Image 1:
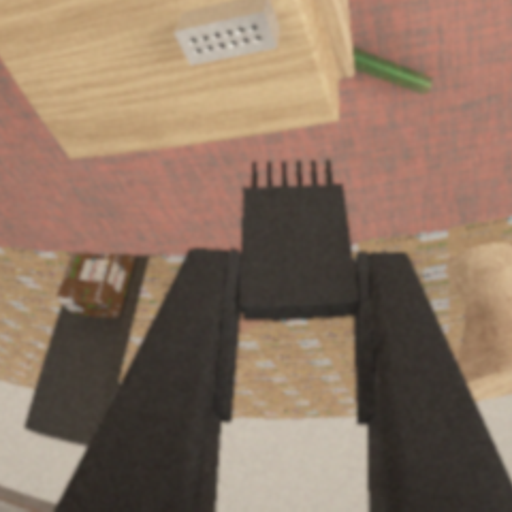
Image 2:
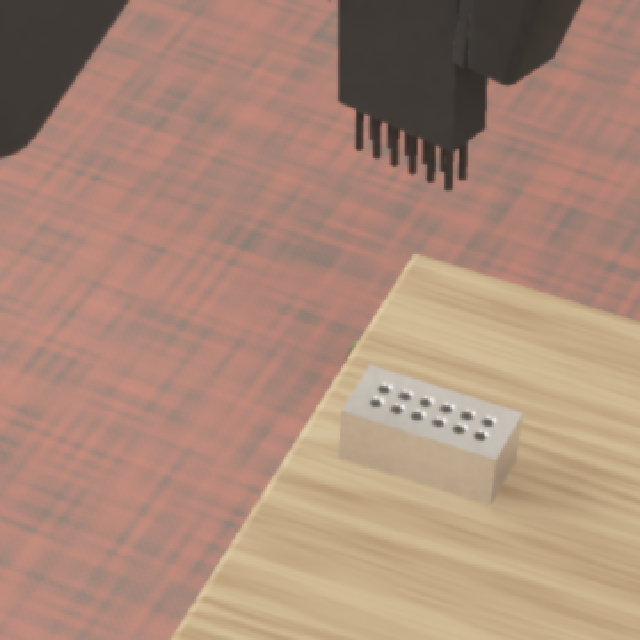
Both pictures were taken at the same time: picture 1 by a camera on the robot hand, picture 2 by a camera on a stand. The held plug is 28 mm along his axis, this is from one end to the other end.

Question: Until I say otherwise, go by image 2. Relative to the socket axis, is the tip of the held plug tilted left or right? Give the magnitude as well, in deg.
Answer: 3.6° right
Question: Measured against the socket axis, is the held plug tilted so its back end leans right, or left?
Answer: left
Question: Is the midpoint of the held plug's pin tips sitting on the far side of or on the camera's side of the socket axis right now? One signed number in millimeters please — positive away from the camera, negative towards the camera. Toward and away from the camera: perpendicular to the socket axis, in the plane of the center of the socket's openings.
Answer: 17.1
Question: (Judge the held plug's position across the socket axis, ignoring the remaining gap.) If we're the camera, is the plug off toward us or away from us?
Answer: away from us
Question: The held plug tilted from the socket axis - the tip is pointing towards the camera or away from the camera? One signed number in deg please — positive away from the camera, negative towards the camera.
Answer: -3.5
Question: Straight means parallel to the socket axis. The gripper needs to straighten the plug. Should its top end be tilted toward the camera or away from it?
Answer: toward
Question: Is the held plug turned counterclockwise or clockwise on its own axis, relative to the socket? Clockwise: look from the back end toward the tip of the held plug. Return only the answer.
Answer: clockwise
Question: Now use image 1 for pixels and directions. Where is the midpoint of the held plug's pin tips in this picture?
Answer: [291, 166]
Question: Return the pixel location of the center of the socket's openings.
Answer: [225, 39]
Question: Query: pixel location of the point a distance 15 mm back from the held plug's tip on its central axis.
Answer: [295, 239]
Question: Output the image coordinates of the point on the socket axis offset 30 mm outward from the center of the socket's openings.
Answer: [196, 154]
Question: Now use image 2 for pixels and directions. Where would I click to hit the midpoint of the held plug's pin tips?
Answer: [410, 163]
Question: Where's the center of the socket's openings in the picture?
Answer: [432, 411]
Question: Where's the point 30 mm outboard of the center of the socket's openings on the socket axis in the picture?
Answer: [453, 207]
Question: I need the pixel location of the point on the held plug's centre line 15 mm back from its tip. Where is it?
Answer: [412, 51]
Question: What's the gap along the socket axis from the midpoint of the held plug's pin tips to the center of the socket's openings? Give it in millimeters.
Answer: 21.9 mm
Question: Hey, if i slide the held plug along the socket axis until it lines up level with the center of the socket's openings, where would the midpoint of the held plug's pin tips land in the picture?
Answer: [396, 309]
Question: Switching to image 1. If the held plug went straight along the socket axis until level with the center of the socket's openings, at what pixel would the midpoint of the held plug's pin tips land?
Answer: [295, 86]
